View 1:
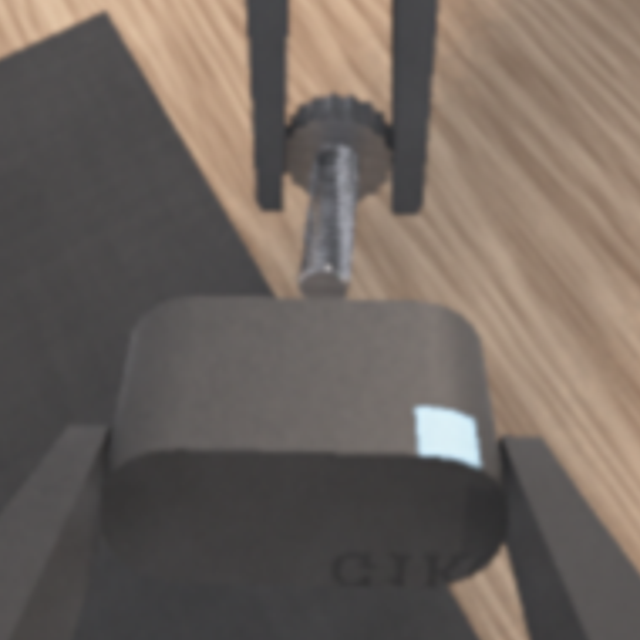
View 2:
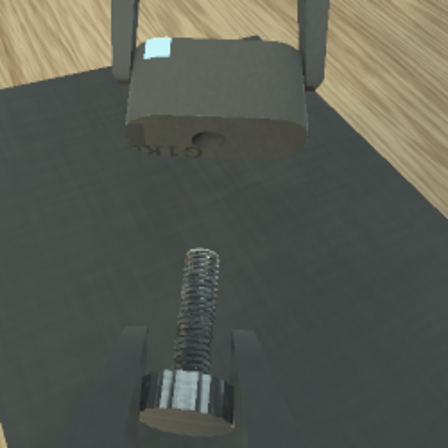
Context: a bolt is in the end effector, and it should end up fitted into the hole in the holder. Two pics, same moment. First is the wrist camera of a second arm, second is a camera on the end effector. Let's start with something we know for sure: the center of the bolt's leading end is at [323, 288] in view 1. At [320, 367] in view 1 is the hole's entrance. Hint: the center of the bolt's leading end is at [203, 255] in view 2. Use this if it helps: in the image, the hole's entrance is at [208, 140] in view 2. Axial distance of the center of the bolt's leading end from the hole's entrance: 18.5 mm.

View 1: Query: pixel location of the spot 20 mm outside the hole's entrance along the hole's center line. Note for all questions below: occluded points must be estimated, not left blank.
[321, 227]

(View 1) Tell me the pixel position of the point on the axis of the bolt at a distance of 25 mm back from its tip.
[339, 137]

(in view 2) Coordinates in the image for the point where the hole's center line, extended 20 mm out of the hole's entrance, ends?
[206, 249]

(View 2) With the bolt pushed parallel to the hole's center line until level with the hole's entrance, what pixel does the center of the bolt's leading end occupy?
[205, 158]

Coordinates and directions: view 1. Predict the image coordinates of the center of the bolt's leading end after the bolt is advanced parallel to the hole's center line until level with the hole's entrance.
[323, 423]

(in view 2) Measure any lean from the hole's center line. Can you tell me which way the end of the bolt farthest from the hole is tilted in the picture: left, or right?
Left

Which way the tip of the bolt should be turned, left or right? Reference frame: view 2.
It should be turned to the left.

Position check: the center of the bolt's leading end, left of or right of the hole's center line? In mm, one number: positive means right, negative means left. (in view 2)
-0.5

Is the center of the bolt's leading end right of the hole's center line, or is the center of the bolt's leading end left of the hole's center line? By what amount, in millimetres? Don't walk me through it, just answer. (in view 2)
Left, 0.5 mm

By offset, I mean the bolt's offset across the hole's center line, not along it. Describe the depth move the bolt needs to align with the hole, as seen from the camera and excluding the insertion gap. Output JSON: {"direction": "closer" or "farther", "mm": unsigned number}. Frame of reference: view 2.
{"direction": "closer", "mm": 7.2}

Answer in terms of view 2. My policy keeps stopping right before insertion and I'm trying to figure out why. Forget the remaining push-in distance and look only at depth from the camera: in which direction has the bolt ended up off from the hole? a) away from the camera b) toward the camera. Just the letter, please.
a

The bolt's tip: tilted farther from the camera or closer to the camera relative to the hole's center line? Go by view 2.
Farther

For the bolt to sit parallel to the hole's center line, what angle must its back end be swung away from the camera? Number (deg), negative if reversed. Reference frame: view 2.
6

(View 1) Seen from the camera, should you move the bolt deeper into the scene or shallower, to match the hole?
Shallower

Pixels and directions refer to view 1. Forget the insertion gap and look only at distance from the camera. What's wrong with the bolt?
Too far from the camera.
